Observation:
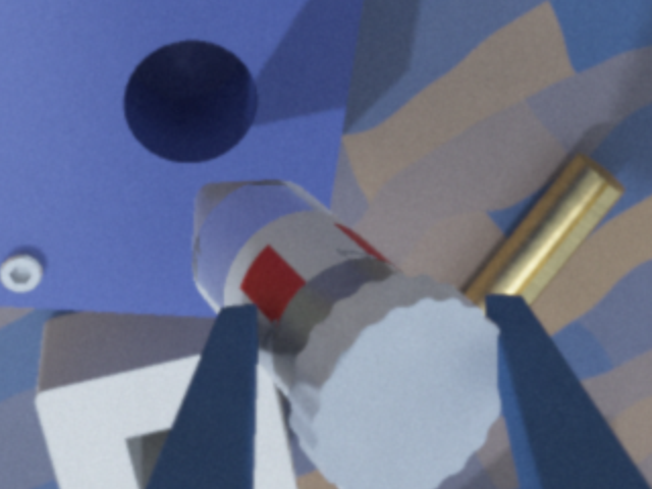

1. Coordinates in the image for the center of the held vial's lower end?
(210, 198)
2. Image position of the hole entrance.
(190, 102)
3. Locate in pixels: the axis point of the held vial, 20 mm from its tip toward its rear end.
(282, 270)
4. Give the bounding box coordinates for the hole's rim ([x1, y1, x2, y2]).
[123, 40, 257, 163]
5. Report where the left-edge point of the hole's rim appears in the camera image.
(123, 111)
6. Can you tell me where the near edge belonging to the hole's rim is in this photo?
(183, 40)
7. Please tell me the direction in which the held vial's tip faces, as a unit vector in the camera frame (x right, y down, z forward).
[-0.47, -0.24, 0.85]
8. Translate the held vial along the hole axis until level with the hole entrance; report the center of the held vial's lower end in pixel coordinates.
(205, 159)
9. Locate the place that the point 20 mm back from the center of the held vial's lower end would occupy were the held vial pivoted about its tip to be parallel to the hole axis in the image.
(221, 286)
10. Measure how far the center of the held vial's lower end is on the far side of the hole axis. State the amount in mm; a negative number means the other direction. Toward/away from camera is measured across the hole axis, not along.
+8
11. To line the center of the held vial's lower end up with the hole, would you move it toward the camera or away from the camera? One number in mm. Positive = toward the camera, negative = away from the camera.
+8
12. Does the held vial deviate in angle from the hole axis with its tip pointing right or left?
Left
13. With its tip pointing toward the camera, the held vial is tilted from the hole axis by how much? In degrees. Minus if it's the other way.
-0.5
